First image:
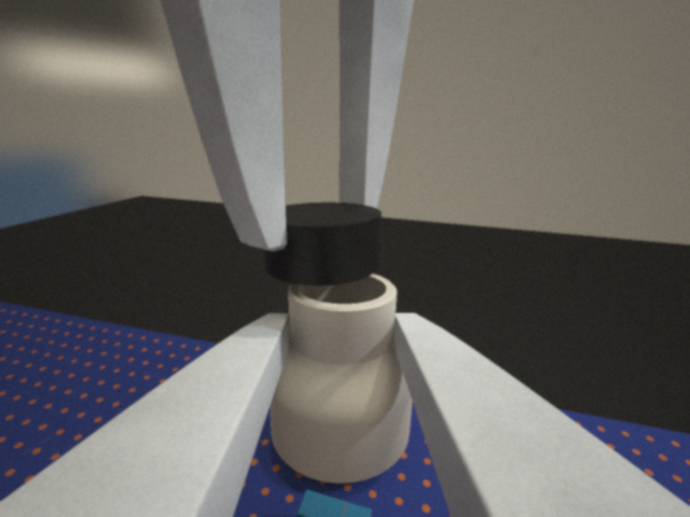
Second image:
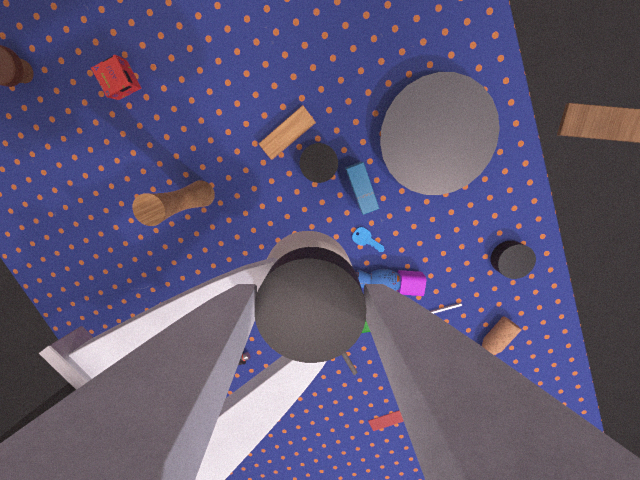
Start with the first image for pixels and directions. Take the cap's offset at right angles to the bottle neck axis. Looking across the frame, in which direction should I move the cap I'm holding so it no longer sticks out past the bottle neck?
To the right.

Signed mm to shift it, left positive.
-6.8 mm

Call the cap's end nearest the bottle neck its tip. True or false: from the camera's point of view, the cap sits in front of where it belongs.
False

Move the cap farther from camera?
No

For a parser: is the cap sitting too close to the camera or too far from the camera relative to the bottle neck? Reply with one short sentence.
It is too far from the camera.

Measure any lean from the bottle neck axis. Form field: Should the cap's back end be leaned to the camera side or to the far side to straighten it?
The back end should be leaned 3° to the far side.

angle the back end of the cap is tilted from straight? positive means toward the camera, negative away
+3°

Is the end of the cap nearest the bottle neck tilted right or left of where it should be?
right

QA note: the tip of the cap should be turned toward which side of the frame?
Left

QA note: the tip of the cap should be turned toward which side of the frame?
Left
